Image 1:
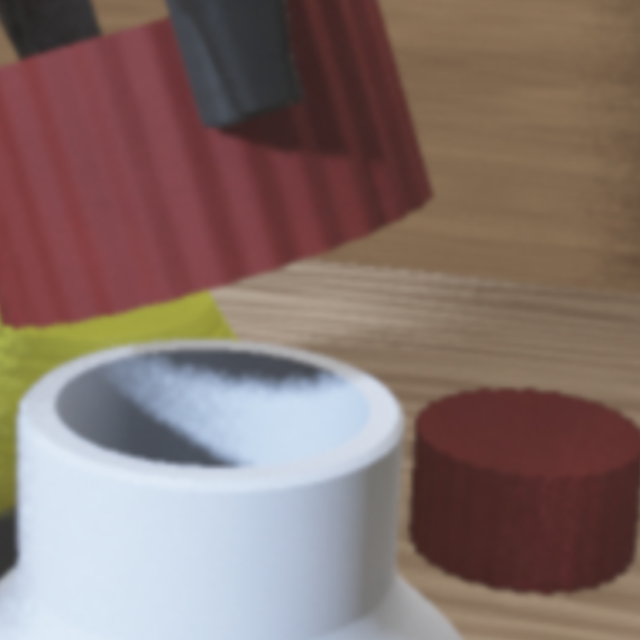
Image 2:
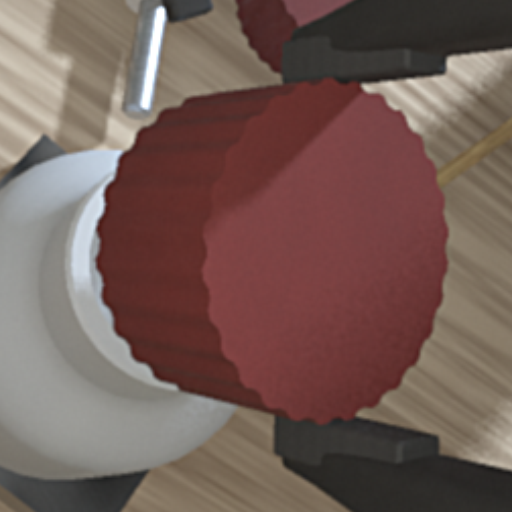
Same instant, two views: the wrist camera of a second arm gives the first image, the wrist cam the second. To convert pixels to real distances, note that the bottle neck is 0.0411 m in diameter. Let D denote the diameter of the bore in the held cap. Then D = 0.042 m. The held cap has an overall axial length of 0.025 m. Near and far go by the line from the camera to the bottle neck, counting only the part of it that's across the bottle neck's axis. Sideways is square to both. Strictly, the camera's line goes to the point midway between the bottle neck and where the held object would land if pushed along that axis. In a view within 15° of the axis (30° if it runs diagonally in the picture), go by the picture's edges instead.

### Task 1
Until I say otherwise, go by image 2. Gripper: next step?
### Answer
Swing the held cap's back end 19.7° up in the image and 5.7° closer to the camera, pivoting on its leading end. Then push it straight on.
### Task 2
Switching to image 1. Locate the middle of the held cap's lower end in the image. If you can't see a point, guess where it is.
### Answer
(217, 255)
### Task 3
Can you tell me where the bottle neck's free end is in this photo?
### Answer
(213, 403)
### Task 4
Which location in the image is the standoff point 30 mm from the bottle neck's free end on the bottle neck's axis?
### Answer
(220, 129)
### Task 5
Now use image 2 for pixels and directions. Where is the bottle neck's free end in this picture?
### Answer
(186, 267)
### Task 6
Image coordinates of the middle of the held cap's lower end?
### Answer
(226, 243)
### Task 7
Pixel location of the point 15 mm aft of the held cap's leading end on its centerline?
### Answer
(291, 247)
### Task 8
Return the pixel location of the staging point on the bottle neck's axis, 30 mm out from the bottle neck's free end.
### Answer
(264, 223)
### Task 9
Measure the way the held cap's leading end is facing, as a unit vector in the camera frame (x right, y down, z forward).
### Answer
[-0.66, 0.00, 0.75]
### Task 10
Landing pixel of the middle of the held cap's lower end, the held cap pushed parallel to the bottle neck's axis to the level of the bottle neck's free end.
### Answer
(186, 266)
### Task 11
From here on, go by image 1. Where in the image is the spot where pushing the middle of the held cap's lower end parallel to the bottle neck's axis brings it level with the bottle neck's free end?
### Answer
(213, 403)
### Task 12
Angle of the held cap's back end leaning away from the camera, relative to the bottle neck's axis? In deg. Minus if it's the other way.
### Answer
9.7
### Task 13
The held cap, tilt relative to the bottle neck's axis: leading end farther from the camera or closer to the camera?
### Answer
closer
